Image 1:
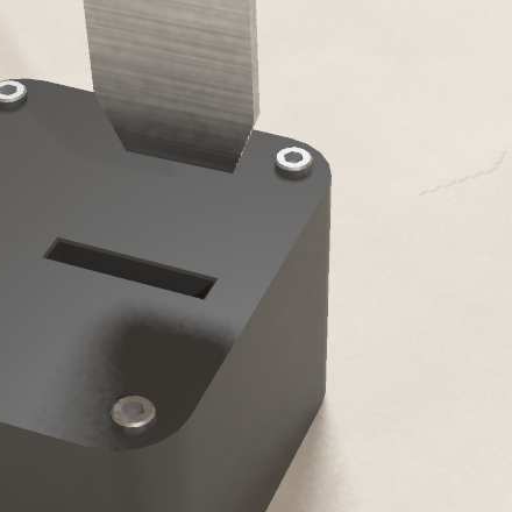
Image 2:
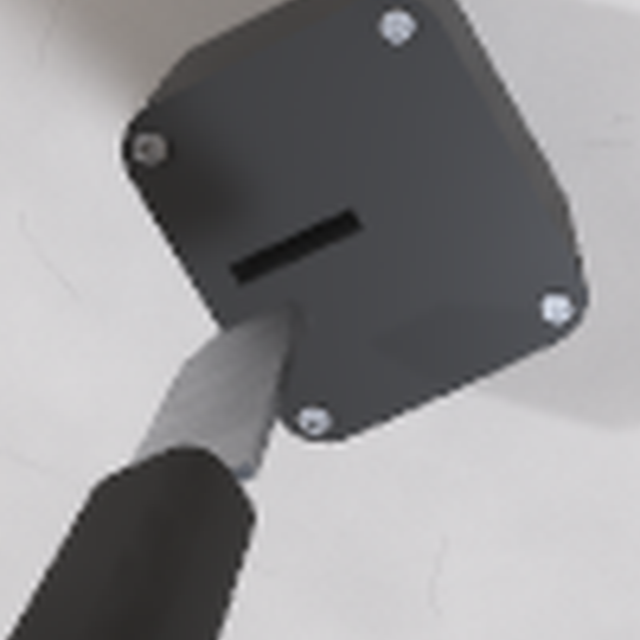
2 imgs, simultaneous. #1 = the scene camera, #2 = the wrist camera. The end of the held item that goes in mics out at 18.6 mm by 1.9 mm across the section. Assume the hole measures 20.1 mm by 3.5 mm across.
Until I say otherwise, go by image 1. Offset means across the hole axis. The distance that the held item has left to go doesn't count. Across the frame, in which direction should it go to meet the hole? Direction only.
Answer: left

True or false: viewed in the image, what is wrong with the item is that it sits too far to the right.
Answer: True

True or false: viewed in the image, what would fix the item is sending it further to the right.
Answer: False

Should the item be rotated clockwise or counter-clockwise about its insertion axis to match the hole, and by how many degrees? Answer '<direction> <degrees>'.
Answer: clockwise 2

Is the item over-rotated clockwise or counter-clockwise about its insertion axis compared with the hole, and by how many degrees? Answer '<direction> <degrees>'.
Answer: counter-clockwise 2

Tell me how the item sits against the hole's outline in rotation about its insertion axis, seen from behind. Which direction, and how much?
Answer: Counterclockwise, 2 degrees

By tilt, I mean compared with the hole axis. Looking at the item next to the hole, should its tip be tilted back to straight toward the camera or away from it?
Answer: Its tip should be tilted back toward the camera.

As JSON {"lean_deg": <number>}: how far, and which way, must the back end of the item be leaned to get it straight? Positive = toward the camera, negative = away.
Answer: {"lean_deg": -2}
